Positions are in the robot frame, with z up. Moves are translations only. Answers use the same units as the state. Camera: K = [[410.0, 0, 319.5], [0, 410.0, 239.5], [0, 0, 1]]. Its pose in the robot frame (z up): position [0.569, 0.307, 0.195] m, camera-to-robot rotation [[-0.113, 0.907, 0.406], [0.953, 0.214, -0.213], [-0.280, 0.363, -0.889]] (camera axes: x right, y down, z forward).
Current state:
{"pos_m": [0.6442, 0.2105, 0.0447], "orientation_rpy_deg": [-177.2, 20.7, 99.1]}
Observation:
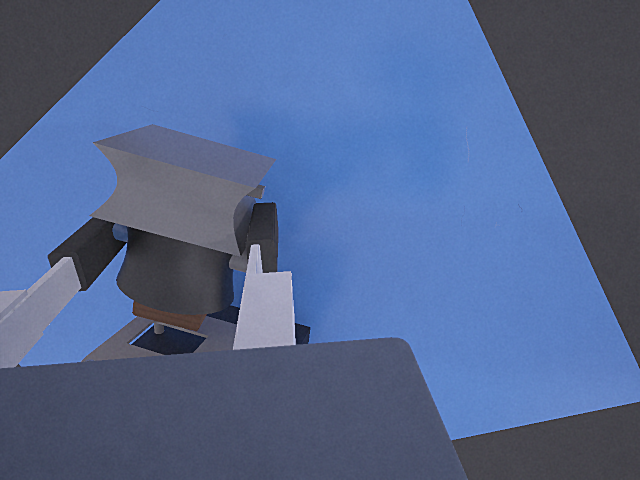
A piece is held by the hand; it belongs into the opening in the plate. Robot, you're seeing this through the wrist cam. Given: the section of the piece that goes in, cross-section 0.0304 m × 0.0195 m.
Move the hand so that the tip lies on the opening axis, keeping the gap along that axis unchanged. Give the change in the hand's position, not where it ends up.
[0.0000, -0.0003, 0.0040]
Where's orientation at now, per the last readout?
[-177.2, 20.7, 99.1]
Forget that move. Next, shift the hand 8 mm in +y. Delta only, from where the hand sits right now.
[0.0000, 0.0080, 0.0000]
